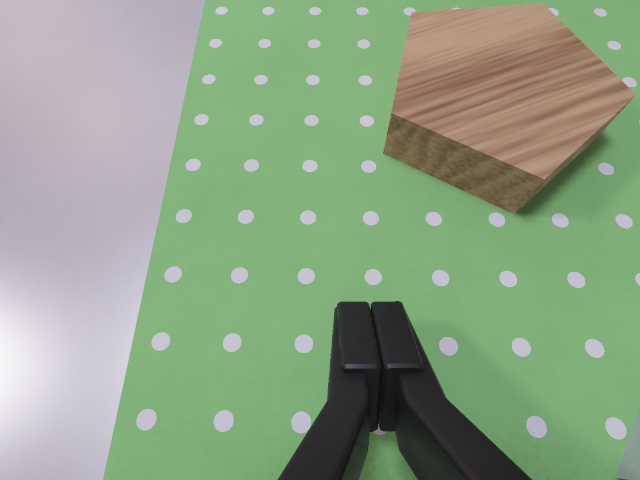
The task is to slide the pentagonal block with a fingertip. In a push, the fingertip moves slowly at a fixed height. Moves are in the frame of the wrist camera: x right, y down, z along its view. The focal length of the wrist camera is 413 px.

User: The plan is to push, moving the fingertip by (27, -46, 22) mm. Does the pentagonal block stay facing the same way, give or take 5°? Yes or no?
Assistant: Yes

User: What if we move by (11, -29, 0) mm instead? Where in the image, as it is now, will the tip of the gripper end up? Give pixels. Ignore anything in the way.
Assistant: (416, 197)
